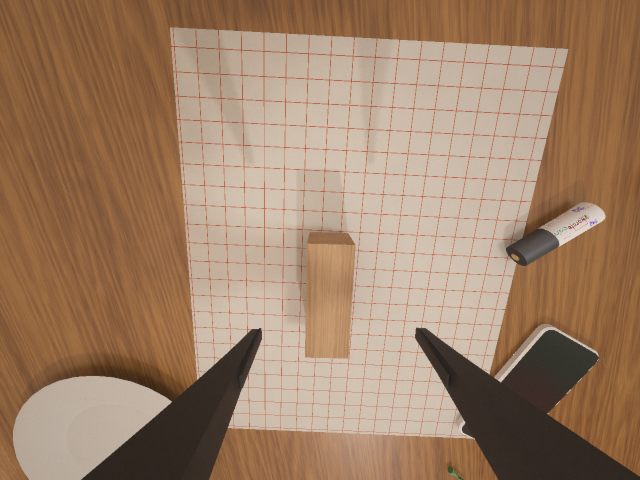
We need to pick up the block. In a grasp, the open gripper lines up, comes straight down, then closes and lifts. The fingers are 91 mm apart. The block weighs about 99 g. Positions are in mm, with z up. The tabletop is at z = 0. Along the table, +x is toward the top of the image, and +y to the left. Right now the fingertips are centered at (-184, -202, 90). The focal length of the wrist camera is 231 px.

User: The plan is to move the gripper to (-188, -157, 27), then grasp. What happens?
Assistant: A finger hits the block on the way in.

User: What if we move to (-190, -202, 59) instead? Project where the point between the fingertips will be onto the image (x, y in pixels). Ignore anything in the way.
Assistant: (335, 314)

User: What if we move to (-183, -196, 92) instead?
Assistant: (327, 333)

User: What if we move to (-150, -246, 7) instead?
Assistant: (380, 244)

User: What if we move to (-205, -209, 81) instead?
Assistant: (348, 352)

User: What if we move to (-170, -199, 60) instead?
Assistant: (330, 289)

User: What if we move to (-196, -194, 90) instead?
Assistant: (325, 351)

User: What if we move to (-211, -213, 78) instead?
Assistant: (353, 357)

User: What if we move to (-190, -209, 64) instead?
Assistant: (345, 318)
